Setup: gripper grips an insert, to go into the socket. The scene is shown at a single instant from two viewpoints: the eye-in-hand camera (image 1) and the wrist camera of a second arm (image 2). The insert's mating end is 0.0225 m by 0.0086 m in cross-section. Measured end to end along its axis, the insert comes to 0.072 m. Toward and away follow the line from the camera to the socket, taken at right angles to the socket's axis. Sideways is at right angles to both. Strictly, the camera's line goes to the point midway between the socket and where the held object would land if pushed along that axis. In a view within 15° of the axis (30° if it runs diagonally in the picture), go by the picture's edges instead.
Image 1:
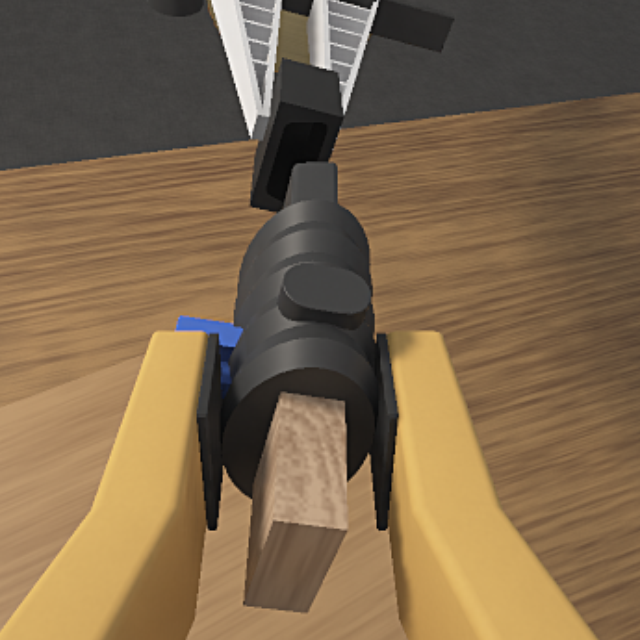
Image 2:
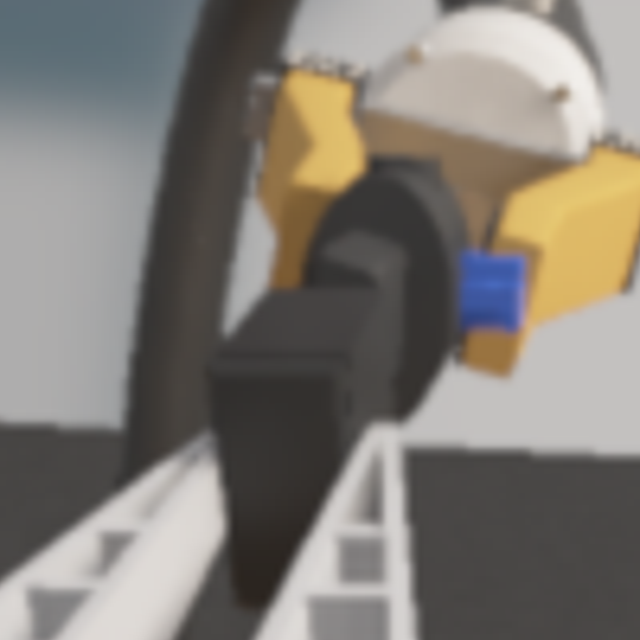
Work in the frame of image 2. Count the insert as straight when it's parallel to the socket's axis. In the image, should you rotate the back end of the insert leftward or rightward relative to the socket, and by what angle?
Leftward, 4°
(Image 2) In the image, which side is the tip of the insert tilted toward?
Left
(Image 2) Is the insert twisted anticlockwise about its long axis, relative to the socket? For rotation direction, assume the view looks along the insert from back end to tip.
yes
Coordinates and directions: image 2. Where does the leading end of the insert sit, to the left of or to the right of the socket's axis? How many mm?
left, 2.7 mm
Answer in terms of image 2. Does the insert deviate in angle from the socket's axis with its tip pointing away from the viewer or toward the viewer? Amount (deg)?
toward, 6 deg
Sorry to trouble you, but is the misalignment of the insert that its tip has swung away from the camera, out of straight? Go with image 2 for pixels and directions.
No
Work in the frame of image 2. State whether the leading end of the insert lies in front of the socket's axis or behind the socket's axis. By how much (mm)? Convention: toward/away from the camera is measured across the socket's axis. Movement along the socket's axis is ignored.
in front, 0.8 mm
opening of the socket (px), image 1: [294, 163]
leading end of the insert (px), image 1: [305, 199]
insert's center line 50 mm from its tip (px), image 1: [297, 413]
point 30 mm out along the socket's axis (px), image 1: [294, 241]
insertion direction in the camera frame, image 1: [0.00, -0.48, 0.88]
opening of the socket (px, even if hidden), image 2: [333, 402]
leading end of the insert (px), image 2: [343, 338]
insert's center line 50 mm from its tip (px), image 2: [402, 278]
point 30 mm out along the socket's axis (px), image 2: [374, 324]
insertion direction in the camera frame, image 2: [0.00, 0.35, -0.94]
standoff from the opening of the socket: 17.6 mm
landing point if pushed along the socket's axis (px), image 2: [316, 386]
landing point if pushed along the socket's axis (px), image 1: [305, 157]
